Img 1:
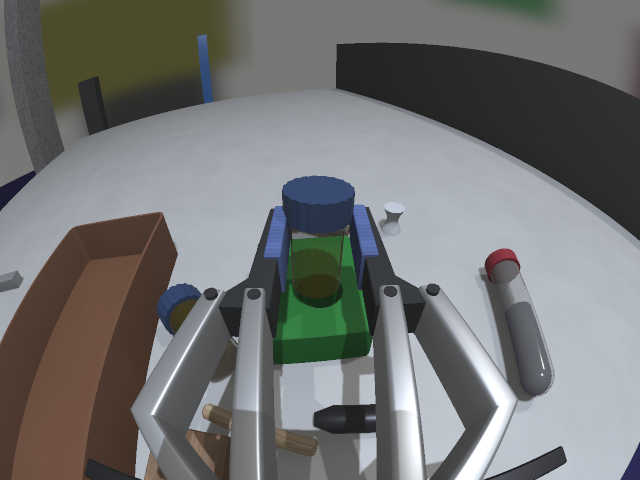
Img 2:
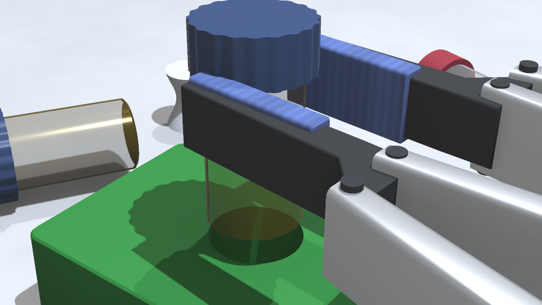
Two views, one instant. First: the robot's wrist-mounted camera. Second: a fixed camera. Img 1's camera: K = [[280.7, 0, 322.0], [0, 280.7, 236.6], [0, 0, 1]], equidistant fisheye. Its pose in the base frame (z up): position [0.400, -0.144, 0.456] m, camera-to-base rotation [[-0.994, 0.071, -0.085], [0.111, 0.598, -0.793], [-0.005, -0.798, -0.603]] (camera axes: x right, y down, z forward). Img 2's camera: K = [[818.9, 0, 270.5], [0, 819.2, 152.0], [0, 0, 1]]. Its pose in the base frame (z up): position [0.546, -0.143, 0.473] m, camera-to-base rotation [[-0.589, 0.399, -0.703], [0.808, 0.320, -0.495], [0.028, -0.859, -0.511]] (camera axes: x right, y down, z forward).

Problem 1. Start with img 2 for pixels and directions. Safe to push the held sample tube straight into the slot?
No. Swing the held sample tube's top 4° toward the camera, pivoting on its tip. Shift the held sample tube 2.4 mm away from the camera. Then slide it straight in.
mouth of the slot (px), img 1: [319, 290]
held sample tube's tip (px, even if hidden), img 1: [316, 282]
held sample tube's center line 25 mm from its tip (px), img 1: [316, 247]
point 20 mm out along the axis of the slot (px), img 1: [319, 265]
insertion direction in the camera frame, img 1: [0.01, 0.80, 0.60]
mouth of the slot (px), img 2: [255, 233]
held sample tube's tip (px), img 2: [254, 217]
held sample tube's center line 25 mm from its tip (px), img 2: [254, 137]
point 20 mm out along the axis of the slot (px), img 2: [257, 175]
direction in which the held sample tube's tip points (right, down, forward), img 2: [0.00, 0.89, 0.45]
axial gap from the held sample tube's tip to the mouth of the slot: 7.7 mm
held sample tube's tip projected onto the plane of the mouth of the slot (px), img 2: [254, 238]
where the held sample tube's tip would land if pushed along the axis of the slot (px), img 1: [316, 291]
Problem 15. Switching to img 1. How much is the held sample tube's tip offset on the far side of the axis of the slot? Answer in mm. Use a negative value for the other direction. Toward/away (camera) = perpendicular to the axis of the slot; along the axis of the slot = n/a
-1.3
